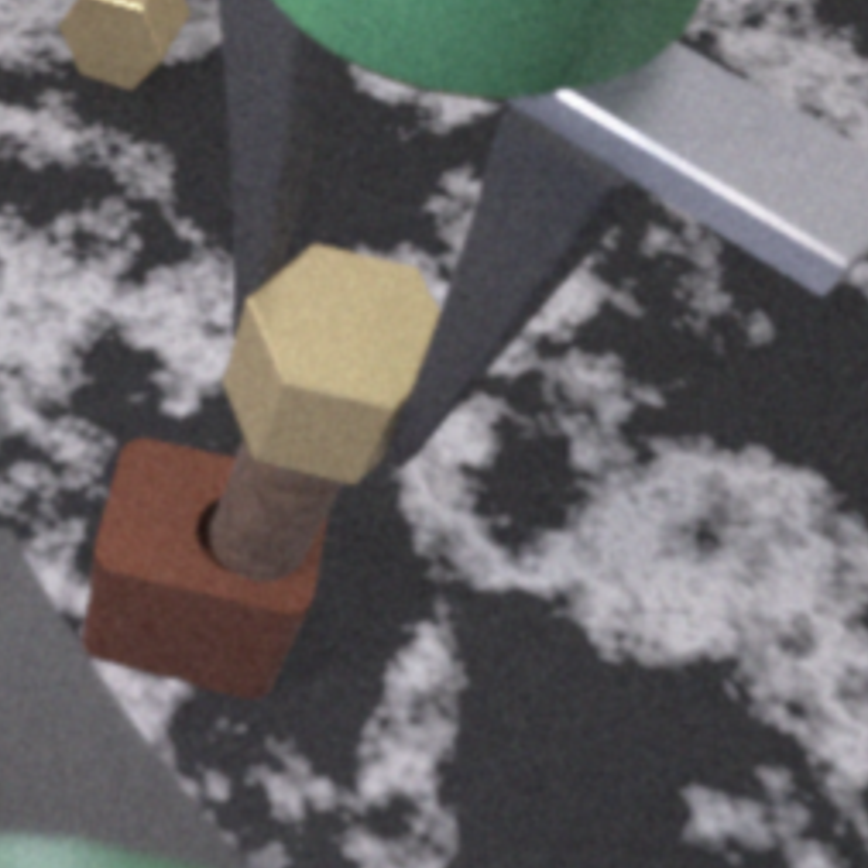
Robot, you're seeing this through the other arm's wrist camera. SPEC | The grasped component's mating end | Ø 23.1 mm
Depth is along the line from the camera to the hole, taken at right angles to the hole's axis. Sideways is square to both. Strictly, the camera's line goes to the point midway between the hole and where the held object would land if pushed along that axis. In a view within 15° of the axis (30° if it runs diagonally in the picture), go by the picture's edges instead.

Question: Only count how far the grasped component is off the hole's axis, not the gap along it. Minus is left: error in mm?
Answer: 3.7 mm

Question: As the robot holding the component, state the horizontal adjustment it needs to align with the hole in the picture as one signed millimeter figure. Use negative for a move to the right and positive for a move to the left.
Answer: +3.7 mm

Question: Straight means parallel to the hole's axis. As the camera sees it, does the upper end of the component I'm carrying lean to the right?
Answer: Yes
